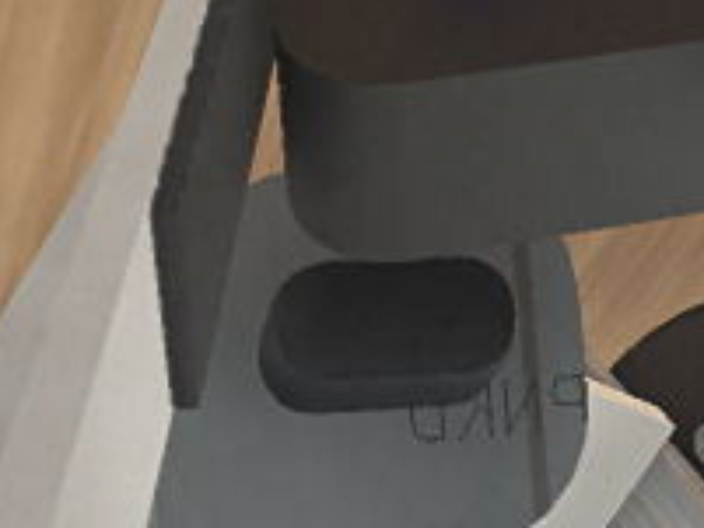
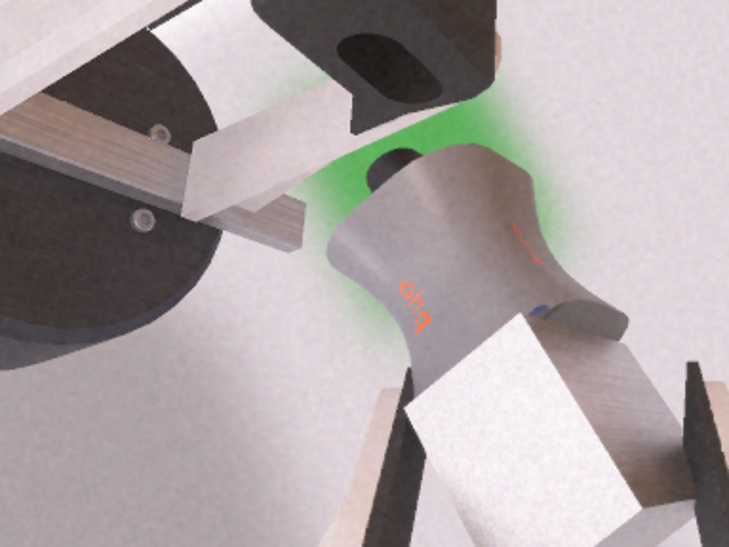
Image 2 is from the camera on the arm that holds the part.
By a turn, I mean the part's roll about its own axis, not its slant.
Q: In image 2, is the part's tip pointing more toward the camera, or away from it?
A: Away

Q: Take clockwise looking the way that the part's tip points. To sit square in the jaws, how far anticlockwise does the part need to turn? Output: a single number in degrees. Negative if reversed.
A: -27.7

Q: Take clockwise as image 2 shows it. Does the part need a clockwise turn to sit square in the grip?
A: Yes
